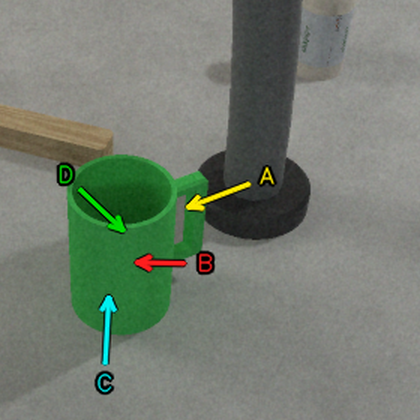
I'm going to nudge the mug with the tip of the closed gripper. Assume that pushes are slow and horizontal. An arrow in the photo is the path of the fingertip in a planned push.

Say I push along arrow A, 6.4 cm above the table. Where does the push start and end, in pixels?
From [248, 184] to [188, 206]

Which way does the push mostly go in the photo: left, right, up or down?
left

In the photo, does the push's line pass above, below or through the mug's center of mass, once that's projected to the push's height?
Through it

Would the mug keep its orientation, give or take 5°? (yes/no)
yes
